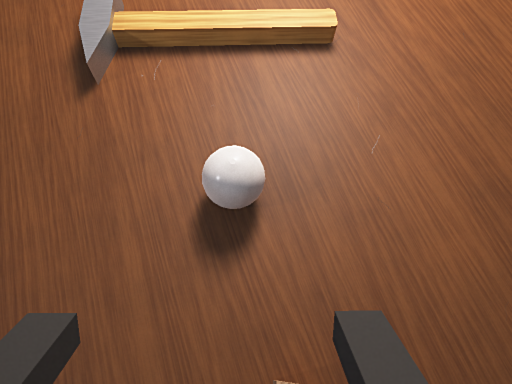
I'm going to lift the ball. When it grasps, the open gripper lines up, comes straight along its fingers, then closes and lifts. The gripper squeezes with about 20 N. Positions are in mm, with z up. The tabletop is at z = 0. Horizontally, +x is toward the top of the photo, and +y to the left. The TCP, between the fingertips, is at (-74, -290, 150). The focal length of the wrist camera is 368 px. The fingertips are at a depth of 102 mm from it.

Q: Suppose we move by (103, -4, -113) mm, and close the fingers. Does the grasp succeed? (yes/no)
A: no
